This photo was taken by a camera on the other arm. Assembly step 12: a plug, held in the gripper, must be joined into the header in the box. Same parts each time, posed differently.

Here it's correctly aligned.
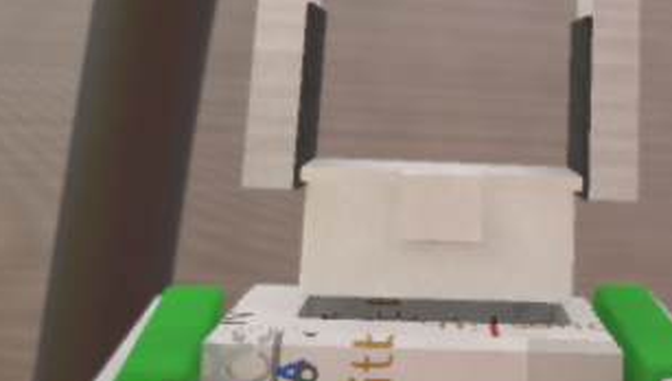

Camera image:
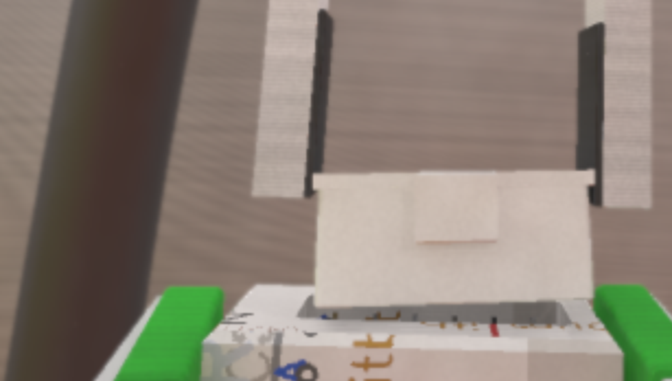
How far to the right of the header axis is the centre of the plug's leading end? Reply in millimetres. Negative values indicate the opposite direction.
2.6

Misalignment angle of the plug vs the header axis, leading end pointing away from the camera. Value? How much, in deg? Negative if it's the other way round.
-9

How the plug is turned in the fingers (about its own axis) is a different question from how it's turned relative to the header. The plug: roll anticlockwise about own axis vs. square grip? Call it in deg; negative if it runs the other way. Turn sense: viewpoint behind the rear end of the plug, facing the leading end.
0

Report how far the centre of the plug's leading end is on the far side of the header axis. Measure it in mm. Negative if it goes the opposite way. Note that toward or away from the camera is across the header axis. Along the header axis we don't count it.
-3.3

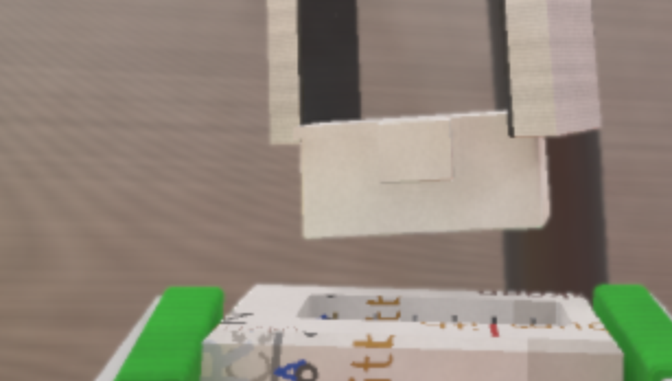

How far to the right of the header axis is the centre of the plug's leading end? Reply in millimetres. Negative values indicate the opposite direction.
-1.6

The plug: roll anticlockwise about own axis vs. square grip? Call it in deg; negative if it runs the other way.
24

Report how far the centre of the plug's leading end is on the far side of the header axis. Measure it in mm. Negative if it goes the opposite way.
13.0

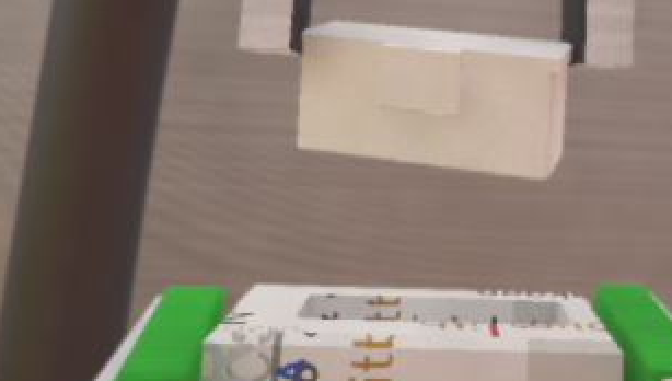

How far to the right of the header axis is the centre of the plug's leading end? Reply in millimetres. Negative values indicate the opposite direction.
-1.9

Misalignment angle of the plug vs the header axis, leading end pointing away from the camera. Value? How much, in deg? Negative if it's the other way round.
12

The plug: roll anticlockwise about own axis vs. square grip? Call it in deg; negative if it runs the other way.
-18

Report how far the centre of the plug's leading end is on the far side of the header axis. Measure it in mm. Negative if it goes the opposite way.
1.5

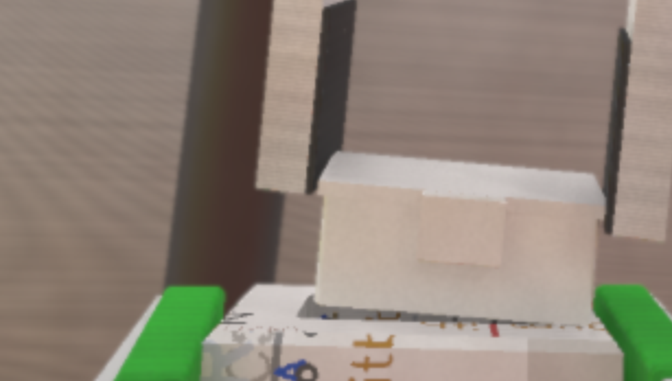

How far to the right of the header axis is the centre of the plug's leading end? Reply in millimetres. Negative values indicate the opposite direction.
2.5

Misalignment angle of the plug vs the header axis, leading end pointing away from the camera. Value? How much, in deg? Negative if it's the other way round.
11

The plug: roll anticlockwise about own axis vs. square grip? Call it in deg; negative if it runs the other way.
8

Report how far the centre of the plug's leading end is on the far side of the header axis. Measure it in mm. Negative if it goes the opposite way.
-1.4

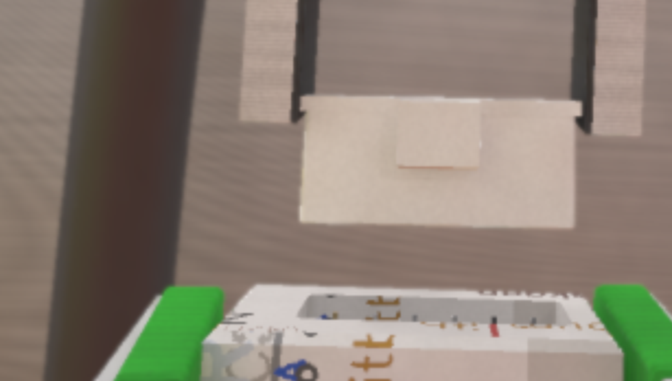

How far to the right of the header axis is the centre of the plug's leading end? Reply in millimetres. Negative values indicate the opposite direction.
-0.1

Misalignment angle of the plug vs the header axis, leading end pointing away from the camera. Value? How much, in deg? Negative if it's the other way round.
0

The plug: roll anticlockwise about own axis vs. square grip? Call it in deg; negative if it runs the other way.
-4

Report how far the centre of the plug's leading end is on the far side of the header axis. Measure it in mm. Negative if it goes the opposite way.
-2.9

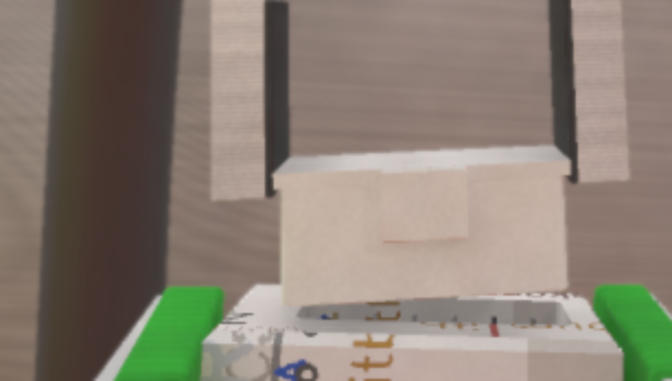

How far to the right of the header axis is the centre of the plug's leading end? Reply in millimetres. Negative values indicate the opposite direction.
-1.5

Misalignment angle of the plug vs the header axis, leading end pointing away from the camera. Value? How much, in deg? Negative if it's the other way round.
4

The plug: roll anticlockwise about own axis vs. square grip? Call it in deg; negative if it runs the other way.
0

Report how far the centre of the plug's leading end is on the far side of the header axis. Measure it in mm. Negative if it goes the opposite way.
-5.9

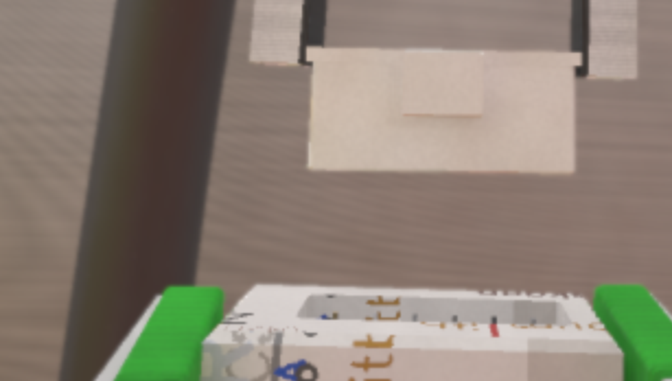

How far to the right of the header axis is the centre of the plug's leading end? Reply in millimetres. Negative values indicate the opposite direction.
0.0

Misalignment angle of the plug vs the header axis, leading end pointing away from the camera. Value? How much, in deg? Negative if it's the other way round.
2

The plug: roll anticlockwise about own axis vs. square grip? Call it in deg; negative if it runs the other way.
0

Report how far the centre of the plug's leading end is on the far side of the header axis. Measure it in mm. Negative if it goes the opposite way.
0.0
